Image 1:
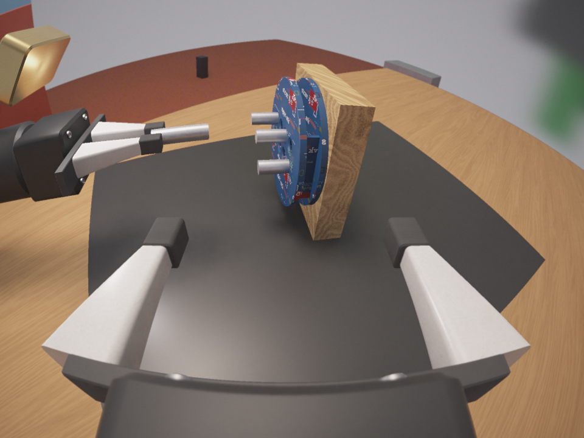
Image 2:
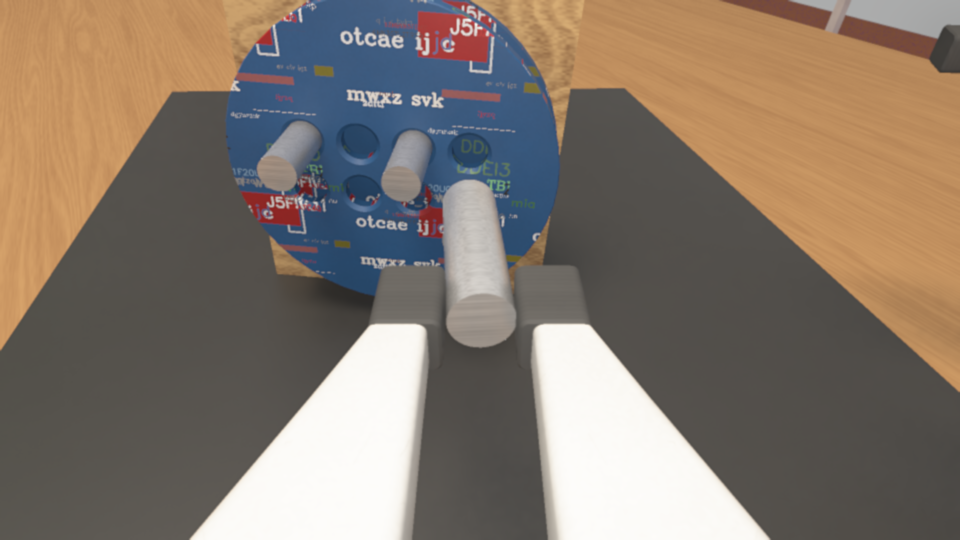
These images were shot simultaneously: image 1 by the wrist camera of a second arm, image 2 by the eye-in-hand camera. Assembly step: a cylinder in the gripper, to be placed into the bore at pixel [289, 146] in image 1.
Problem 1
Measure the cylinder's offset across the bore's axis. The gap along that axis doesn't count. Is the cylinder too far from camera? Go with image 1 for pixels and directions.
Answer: No

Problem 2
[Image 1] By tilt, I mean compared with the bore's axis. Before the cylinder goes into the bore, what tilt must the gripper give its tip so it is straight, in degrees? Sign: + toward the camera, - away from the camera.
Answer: +7°

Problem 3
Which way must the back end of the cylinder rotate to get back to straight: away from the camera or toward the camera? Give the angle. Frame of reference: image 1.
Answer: Away from the camera, 7°

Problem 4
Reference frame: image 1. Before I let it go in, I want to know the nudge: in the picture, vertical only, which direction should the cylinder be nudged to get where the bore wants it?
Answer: Down

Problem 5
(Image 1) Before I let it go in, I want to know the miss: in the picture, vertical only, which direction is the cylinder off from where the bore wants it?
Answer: Up

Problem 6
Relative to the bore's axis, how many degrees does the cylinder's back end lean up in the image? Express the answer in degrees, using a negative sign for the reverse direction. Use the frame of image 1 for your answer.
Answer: -2

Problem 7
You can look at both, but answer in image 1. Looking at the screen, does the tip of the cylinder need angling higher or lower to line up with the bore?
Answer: Lower
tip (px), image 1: (208, 131)
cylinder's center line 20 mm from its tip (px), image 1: (180, 134)
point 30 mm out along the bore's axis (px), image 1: (251, 147)
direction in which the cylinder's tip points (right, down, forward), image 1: [0.94, -0.14, 0.31]
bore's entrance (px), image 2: (469, 153)
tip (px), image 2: (469, 203)
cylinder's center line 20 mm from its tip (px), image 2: (474, 253)
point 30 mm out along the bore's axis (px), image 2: (461, 198)
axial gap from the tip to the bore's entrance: 62.1 mm
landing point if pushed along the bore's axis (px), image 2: (484, 103)
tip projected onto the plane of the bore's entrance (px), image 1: (293, 128)

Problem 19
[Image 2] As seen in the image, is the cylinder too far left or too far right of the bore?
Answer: Too far right
